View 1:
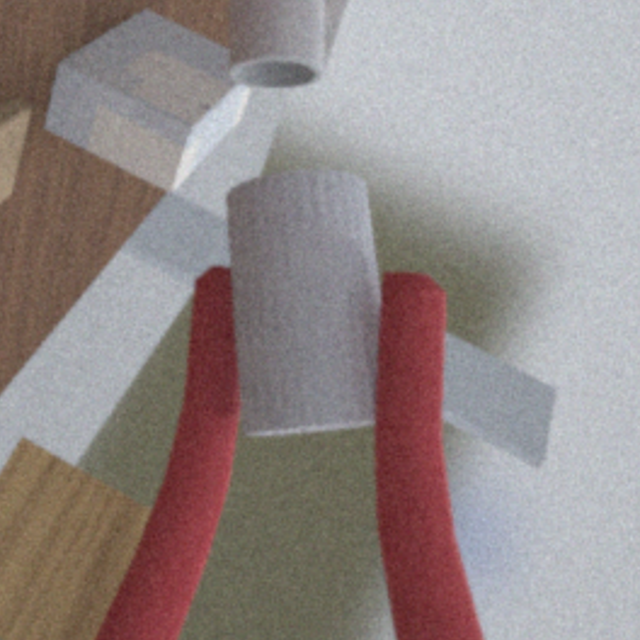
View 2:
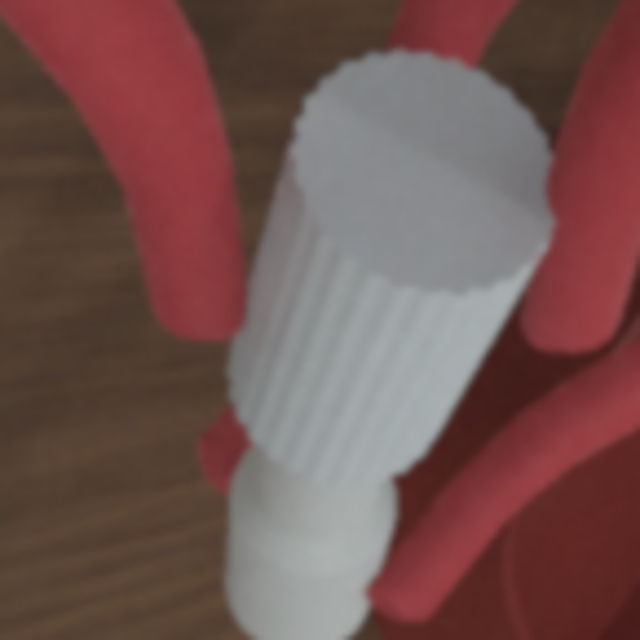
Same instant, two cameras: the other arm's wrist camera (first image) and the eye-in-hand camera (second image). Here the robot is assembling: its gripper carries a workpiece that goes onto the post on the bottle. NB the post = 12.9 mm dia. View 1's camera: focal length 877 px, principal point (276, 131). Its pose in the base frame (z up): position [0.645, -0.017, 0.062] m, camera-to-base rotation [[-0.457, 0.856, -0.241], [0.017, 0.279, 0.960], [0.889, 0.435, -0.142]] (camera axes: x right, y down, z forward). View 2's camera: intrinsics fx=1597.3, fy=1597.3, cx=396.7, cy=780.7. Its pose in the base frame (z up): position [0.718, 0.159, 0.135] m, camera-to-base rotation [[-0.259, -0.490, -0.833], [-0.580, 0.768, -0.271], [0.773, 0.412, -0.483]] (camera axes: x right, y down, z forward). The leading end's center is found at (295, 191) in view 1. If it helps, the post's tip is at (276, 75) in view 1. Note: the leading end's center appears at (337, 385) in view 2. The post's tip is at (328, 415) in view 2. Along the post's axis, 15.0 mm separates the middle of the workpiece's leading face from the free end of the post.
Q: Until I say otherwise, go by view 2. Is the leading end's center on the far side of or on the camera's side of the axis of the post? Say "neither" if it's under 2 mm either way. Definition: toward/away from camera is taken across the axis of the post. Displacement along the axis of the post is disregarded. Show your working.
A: View 2: leading end at (337, 385), post at (328, 415)
View 1: leading end at (295, 191), post at (276, 75)
Let g be the gap along the axis, d the offset away from view 2's camera, and s the offset to the right in view 2
s ≈ 0.3 mm
In view 2 it looks 2.6 mm out along the axis: 0.46 g + 0.89 d = 2.6
In view 1 it looks 15.5 mm out along the axis: 0.94 g - 0.3 d - 0.16 s = 15.5
Solving: g = 15.0 mm, d = -4.8 mm
Answer: Camera's side

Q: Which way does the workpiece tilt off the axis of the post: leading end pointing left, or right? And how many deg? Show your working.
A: Leading end at (337, 385)
30 mm back along its center line: (428, 171)
If it were straight, that would be at (375, 168)
The difference has a component of 52.7 px right
At about 14.84 px/mm, that's 52.7 / 14.84 = 3.6 mm
Its back end leans asin(3.6 / 30) = 7° that way, so its leading end points left
Answer: 7 degrees left
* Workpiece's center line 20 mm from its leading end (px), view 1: (311, 343)
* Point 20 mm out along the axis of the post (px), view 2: (347, 302)
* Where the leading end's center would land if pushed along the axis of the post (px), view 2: (323, 462)
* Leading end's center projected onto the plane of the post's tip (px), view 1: (295, 85)
